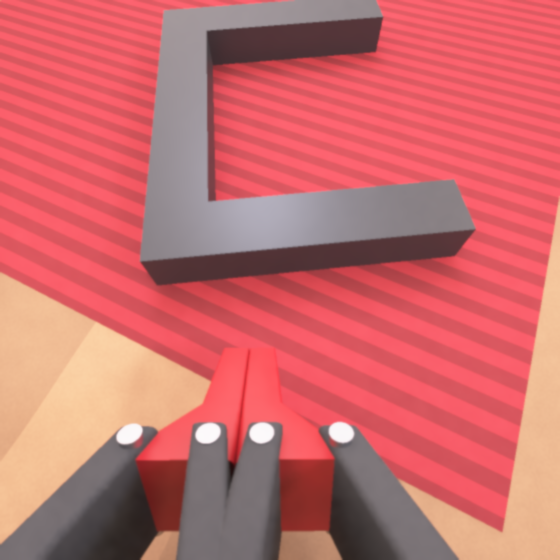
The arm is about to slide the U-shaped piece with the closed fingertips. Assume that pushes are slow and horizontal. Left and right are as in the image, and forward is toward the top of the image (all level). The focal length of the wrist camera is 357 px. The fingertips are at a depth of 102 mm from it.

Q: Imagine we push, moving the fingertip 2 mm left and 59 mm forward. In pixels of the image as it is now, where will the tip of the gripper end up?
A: [250, 214]

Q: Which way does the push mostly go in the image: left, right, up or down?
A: up

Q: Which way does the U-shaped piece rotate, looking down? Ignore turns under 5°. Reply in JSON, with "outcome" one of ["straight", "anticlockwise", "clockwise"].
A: {"outcome": "straight"}

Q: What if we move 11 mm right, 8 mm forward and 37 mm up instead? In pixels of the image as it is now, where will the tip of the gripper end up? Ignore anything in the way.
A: [292, 300]

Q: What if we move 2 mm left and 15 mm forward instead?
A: [247, 331]

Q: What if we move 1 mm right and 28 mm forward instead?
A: [258, 292]

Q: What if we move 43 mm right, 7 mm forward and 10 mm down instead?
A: [391, 366]
